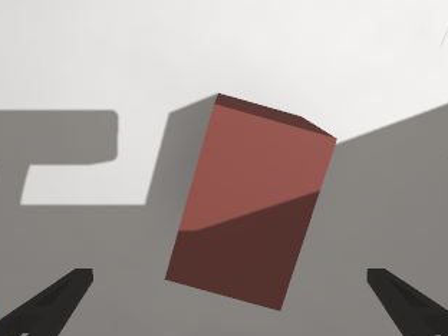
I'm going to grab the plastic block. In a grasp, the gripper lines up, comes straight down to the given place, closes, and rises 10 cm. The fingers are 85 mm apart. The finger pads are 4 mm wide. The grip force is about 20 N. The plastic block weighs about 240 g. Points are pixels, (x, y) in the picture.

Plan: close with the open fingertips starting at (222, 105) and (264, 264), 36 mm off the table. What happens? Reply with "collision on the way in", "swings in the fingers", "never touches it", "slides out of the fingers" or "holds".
collision on the way in
